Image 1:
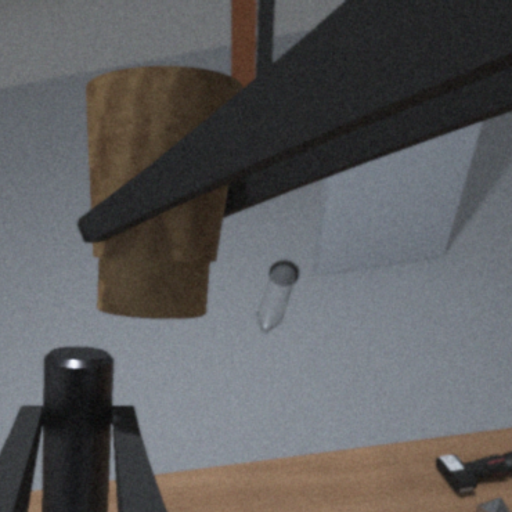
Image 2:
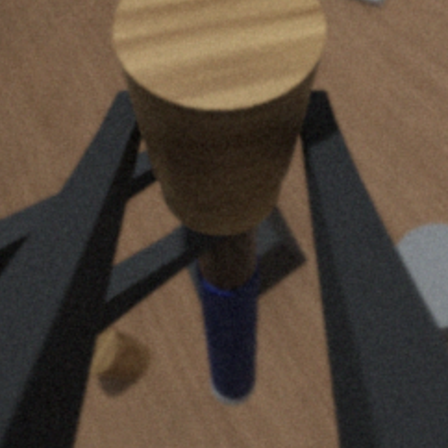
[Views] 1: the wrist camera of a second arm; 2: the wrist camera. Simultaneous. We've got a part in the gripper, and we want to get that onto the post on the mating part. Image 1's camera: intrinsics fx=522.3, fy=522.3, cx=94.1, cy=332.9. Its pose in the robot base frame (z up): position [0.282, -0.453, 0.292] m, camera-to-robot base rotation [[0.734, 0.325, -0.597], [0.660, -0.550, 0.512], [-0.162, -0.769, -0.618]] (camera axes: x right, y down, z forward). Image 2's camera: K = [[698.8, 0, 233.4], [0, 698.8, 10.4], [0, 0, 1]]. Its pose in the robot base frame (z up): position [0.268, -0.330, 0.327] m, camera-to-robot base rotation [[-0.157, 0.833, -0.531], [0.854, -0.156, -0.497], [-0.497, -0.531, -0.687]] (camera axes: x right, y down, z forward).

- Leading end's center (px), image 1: (151, 311)
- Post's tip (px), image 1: (79, 352)
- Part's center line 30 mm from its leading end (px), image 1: (160, 142)
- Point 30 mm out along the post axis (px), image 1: (83, 202)
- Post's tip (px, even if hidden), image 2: (221, 134)
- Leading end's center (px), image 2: (221, 178)
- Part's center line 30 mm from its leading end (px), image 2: (219, 64)
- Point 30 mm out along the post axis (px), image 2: (216, 31)
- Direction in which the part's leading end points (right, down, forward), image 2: [-0.01, 0.69, 0.72]
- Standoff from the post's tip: 10 mm
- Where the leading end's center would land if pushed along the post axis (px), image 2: (222, 208)
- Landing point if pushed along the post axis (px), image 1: (148, 364)
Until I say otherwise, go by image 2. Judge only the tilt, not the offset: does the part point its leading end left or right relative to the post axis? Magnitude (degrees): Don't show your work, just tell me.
Left, 1 deg
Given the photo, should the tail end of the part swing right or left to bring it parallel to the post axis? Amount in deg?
Left, 1 deg
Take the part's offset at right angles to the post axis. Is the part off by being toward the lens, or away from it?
Toward the lens, 15 mm.
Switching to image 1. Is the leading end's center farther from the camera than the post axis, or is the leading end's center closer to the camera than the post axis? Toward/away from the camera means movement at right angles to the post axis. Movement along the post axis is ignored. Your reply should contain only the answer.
Closer
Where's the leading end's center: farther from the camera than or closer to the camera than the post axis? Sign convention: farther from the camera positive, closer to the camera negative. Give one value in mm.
-7
